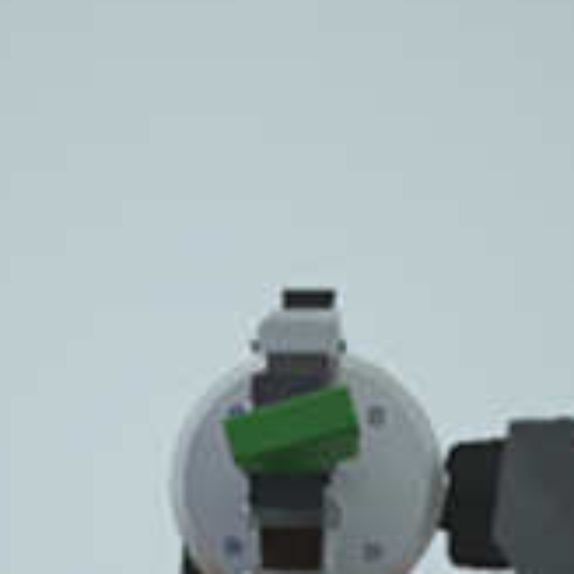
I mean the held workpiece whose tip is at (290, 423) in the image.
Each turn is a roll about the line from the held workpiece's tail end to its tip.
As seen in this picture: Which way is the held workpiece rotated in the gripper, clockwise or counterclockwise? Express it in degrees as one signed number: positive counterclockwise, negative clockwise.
17

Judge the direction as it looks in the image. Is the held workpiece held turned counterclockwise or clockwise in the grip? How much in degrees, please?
17° counterclockwise

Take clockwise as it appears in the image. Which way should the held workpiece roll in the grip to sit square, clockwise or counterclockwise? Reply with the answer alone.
Clockwise

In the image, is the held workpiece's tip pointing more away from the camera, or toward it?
Toward
